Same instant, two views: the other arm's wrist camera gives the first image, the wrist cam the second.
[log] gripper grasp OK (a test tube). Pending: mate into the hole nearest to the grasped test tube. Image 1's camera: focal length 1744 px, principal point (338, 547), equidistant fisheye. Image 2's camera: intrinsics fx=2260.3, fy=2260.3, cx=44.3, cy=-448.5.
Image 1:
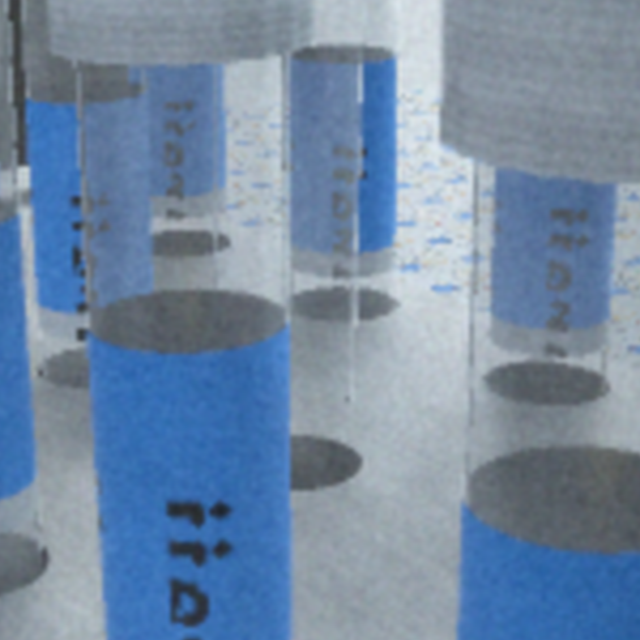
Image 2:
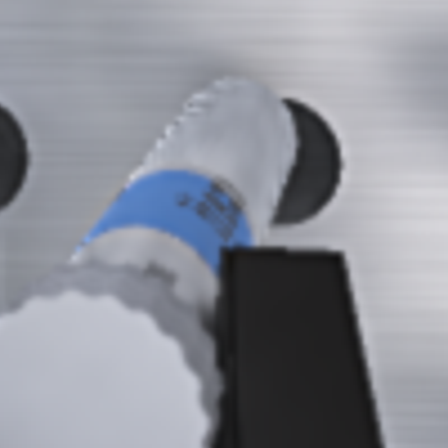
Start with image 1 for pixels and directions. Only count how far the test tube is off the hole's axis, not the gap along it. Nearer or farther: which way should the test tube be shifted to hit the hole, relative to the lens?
Farther
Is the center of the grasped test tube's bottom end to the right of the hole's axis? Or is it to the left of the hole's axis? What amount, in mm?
Left, 0.6 mm
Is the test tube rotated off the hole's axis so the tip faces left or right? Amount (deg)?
Left, 1°
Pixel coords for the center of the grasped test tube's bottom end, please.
(283, 403)
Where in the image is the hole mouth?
(290, 462)
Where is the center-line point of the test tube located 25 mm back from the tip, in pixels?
(287, 114)
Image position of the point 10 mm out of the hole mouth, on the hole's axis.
(289, 357)
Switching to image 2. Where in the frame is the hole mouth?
(278, 161)
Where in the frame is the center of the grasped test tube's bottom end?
(237, 137)
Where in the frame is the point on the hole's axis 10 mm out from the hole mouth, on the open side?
(269, 175)
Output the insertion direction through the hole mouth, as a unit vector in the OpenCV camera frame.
[0.19, 0.13, 0.97]
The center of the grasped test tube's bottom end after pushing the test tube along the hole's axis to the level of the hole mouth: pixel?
(245, 128)
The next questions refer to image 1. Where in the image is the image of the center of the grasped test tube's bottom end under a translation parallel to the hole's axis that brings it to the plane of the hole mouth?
(284, 483)
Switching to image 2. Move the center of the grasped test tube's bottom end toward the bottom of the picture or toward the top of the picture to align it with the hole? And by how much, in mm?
Down, 3.2 mm
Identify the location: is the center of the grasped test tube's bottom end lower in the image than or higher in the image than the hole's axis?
Higher
